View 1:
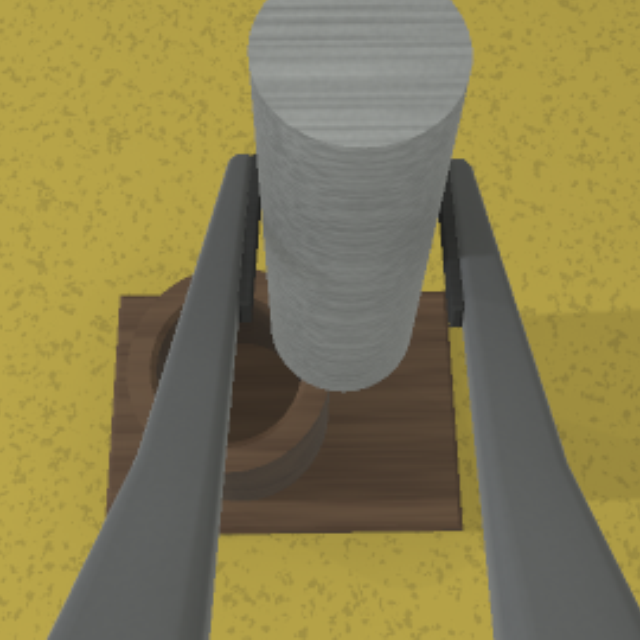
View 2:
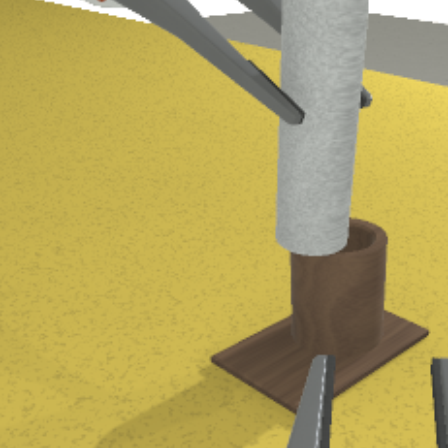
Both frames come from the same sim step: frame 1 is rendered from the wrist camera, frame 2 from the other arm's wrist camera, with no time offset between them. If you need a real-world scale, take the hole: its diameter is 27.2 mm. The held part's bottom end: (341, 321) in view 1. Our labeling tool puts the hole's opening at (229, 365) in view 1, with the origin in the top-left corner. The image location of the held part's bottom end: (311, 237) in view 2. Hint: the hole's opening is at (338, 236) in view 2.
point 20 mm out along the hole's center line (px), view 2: (339, 187)
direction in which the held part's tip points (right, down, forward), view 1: [0.00, 0.54, 0.84]
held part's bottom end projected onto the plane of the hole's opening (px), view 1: (340, 332)

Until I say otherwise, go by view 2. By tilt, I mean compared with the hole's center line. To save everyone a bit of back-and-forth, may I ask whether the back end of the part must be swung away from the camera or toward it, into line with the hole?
Away

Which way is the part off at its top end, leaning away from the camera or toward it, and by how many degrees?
Toward the camera, 4°
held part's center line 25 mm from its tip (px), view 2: (315, 172)
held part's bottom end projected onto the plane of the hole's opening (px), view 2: (311, 257)
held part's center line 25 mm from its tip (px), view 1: (345, 267)

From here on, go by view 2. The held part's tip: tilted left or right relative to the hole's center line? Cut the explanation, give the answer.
left

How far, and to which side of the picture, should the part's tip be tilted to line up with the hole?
4° to the right
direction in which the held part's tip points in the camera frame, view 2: [-0.09, 0.83, 0.55]
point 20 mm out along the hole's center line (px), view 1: (221, 338)

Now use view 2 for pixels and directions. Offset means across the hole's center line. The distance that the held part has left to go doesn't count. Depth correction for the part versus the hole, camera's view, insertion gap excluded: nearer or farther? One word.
farther

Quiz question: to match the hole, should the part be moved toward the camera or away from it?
Away from it

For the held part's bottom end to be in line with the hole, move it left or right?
right

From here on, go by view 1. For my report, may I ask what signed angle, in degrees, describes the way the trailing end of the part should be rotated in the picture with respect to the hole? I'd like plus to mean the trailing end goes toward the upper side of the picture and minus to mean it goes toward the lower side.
-5°
